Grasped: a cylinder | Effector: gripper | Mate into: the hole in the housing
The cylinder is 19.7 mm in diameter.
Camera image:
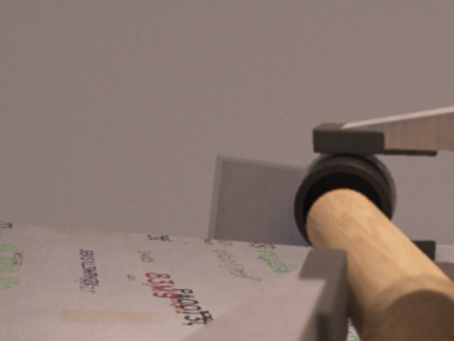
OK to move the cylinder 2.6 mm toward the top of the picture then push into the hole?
No. Tilt the cylinder's tail end 13° to the left, pivoting on its leading end. Then make that move, and slide it straight in.
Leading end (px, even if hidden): (341, 223)
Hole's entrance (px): (342, 211)
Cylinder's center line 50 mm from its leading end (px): (378, 274)
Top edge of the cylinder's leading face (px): (340, 195)
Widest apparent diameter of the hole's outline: 81 px
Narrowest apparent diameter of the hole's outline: 77 px
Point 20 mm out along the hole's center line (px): (337, 228)

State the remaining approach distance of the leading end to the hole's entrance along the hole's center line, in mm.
Hard to tell from nearly end-on: roughly 0 to 7 mm. A side view would help.
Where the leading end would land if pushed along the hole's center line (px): (342, 220)
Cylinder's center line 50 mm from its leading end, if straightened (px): (326, 276)
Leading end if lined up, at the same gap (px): (341, 214)
